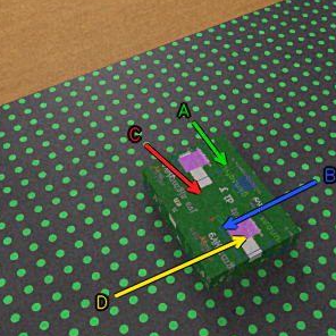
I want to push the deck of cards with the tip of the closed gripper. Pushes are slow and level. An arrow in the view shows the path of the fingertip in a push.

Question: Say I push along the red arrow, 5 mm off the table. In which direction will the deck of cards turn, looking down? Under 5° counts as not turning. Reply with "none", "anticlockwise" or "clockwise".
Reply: none
